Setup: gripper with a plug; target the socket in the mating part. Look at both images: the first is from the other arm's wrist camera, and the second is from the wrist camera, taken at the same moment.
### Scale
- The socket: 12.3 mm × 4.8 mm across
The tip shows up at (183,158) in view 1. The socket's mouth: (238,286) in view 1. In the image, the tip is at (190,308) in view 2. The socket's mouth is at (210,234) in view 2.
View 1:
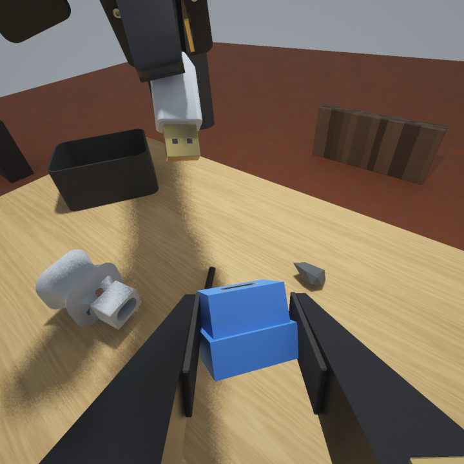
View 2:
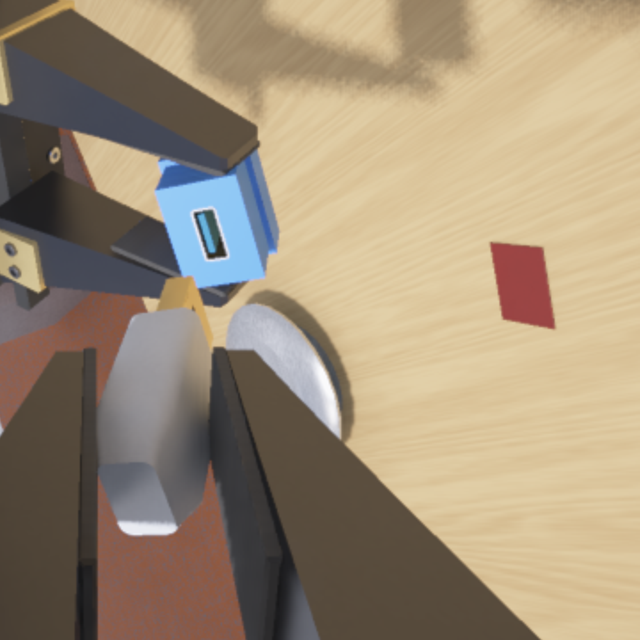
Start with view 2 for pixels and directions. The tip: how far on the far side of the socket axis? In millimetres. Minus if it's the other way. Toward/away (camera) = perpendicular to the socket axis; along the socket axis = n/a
-13.6
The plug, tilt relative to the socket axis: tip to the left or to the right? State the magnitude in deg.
0 degrees
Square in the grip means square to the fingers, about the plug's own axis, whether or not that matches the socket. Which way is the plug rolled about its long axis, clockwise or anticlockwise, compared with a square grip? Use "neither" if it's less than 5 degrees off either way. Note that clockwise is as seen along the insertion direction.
Anticlockwise
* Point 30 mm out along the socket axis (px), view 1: (226,200)
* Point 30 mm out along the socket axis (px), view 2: (188,312)
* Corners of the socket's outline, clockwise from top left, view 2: (192,212), (213,208), (228,256), (207,260)
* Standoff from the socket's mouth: 47.9 mm
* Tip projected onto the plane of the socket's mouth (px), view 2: (225,180)
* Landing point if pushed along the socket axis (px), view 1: (200,290)
